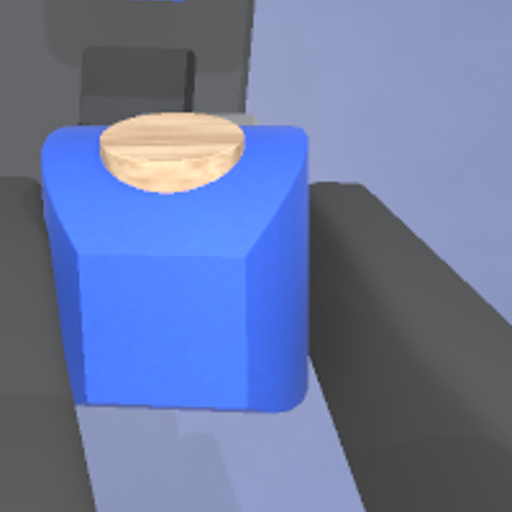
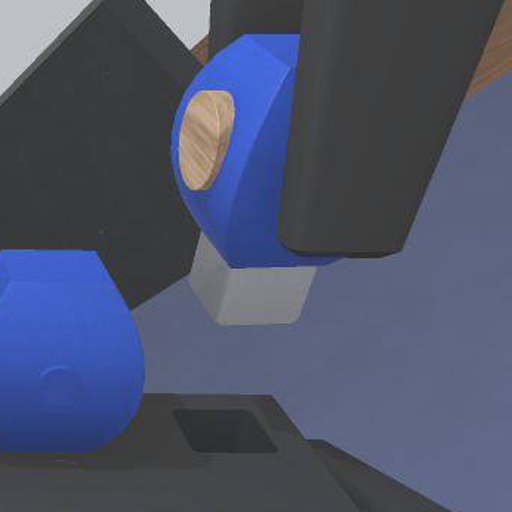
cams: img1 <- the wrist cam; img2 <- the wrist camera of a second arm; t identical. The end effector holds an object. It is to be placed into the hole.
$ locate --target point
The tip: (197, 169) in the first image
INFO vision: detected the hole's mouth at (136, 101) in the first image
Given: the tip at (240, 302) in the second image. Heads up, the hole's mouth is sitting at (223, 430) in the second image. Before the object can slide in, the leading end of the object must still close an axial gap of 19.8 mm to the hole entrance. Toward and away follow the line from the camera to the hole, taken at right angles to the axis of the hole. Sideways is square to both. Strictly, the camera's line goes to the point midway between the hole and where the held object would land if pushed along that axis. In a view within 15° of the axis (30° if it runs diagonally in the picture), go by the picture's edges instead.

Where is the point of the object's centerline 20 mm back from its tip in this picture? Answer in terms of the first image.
(181, 246)
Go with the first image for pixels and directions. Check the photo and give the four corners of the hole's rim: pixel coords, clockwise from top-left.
(82, 45), (197, 49), (189, 156), (77, 152)
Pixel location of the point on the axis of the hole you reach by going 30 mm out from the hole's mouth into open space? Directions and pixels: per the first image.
(153, 199)
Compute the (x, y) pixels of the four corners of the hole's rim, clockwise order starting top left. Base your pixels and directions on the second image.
(170, 409), (250, 409), (280, 453), (193, 452)
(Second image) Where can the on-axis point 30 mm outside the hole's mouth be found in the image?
(263, 249)
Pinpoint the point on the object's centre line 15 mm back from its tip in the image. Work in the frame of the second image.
(268, 212)
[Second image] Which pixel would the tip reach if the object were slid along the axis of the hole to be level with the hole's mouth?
(216, 413)
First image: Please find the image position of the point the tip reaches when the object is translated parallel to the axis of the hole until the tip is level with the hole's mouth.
(181, 108)
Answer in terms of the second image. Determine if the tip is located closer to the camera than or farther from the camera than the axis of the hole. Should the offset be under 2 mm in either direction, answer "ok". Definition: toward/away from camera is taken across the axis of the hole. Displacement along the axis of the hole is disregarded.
farther
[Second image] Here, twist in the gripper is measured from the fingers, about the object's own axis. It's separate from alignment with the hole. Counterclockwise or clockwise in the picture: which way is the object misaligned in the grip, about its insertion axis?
counterclockwise
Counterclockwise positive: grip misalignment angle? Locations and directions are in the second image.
+6°
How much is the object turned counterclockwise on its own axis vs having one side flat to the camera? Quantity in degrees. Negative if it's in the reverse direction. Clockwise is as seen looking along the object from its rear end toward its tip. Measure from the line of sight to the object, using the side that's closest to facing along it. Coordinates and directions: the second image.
31
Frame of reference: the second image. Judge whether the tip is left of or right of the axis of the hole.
left
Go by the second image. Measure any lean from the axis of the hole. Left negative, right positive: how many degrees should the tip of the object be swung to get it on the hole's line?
4°
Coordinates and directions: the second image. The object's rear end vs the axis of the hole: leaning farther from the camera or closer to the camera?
closer
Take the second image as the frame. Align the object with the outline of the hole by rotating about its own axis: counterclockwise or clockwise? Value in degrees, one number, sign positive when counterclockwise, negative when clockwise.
-6
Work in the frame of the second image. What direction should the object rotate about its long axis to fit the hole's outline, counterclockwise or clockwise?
clockwise
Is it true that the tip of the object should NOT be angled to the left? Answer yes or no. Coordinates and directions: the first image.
no
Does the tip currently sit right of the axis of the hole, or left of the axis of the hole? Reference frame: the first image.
right
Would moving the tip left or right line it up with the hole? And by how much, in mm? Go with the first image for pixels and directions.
5 mm left
